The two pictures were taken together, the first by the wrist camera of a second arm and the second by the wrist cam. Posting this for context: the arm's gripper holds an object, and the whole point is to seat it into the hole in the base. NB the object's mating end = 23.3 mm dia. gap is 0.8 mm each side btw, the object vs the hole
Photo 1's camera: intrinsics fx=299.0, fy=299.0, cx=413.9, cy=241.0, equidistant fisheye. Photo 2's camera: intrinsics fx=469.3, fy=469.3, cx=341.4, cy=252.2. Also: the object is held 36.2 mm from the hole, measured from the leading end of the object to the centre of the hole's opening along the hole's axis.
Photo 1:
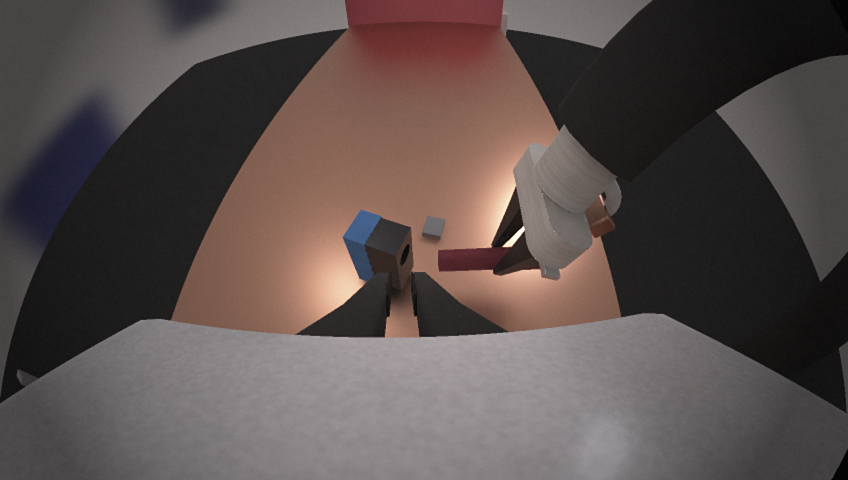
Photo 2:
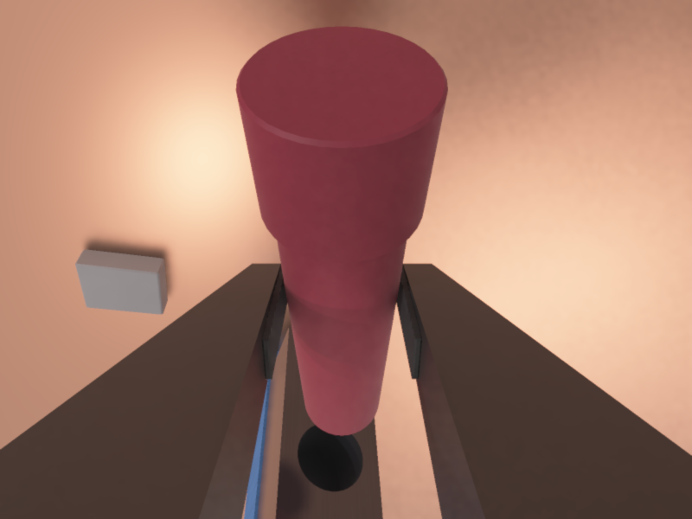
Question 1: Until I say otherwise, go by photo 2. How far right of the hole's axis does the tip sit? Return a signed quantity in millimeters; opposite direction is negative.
-7.9

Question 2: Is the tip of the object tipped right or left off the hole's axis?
Right

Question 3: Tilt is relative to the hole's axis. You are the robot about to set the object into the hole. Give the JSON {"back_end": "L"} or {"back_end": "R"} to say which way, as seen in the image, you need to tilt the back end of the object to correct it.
{"back_end": "R"}

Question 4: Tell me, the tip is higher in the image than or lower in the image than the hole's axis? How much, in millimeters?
Higher, 1.4 mm

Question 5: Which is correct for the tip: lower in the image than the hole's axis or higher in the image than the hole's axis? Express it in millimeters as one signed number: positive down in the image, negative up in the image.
-1.4

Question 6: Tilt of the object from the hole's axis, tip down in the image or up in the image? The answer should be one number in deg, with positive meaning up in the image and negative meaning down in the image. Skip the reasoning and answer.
+10.0

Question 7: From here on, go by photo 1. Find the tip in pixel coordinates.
(439, 260)

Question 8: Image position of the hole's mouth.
(405, 254)

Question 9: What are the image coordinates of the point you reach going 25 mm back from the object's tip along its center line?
(462, 259)

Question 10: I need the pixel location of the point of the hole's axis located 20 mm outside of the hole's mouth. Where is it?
(422, 261)

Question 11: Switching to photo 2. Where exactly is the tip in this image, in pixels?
(341, 397)

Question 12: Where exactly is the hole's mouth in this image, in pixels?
(330, 455)

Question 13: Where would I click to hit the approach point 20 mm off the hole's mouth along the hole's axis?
(348, 429)

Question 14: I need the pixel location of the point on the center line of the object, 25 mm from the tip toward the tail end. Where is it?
(341, 362)

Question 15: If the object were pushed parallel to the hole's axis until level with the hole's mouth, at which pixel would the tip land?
(310, 448)

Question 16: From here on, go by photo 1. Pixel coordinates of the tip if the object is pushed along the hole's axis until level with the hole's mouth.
(408, 250)
